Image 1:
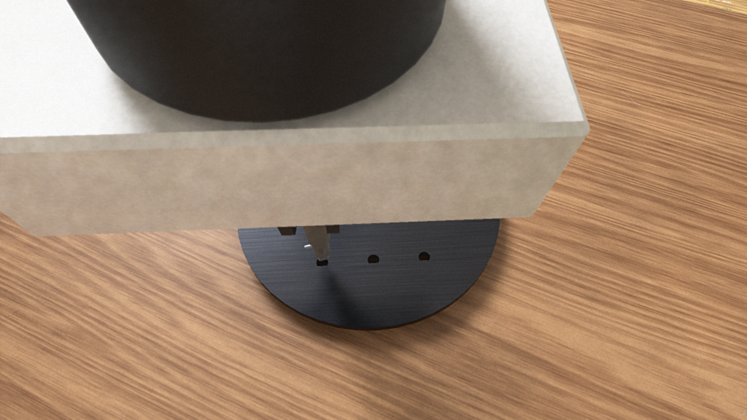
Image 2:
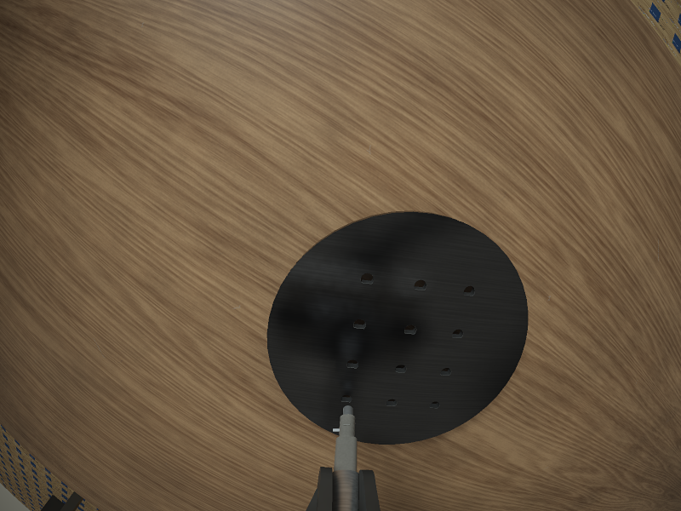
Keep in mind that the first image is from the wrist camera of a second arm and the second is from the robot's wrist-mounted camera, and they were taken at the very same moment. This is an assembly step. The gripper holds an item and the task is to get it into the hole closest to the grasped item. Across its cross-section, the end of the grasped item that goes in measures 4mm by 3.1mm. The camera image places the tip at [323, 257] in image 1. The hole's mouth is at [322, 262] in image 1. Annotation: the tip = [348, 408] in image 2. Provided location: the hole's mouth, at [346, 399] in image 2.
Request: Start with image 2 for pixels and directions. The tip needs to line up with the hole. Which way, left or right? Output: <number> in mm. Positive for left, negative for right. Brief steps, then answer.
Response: Tip at [348, 408], hole at [346, 399]
Gap along the axis ≈ 5.4 mm
Pushed straight in, it lands at [348, 400]
Its miss has a component of 2.0 px right
Scale that way ≈ 2.33 px/mm
Offset = 2.0 / 2.33 = 0.9 mm
So: 0.9
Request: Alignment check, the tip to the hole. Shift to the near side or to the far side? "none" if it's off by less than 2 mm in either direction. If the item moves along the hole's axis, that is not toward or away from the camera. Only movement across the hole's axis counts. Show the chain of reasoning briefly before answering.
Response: Image 2: tip at [348, 408], hole at [346, 399]
Image 1: tip at [323, 257], hole at [322, 262]
Let g be the gap along the axis, d the offset away from image 2's camera, and s the offset to the right in image 2
s ≈ 0.8 mm
In image 2 it looks 4.1 mm out along the axis: 0.64 g + 0.77 d = 4.1
In image 1 it looks 1.8 mm out along the axis: 0.46 g - 0.89 d - 0.04 s = 1.8
Solving: g = 5.5 mm, d = 0.8 mm
So: none
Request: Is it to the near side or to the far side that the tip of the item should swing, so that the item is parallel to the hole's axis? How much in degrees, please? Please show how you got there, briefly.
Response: Tip at [348, 408]
30 mm back along its center line: [345, 466]
If it were straight, that would be at [347, 462]
The difference has a component of 3.9 px to the far side
At about 1.71 px/mm, that's 3.9 / 1.71 = 2.3 mm
Its back end leans asin(2.3 / 30) = 4° that way, so its tip points to the near side
So: Far side, 4°
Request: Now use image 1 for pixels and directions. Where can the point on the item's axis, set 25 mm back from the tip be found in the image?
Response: [316, 228]
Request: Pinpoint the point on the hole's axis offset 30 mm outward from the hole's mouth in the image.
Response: [314, 222]
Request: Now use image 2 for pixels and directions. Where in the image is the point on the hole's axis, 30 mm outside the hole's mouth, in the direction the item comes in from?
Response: [345, 450]
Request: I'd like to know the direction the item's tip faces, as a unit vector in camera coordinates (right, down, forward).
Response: [0.05, -0.32, 0.95]
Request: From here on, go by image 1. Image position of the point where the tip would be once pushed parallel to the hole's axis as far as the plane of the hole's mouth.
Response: [324, 264]
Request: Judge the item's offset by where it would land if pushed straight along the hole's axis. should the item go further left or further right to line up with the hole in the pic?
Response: further left
